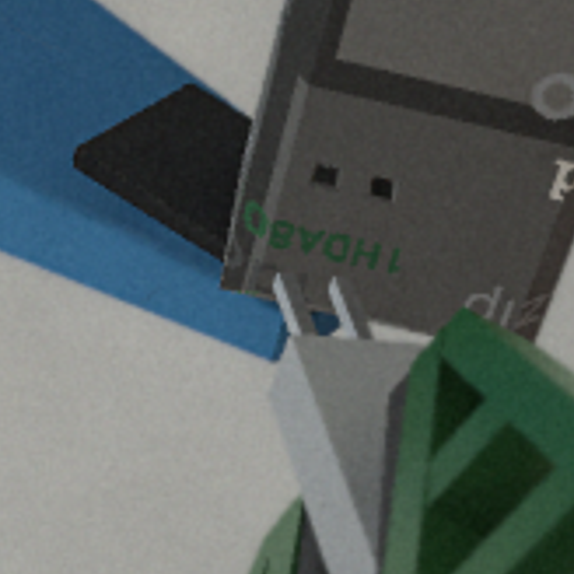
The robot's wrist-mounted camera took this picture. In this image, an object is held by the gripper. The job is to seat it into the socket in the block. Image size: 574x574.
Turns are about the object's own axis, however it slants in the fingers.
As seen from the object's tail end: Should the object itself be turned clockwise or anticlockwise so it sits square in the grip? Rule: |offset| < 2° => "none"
Clockwise
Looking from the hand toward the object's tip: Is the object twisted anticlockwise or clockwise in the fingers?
Anticlockwise
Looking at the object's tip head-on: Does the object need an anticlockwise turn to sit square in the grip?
Yes
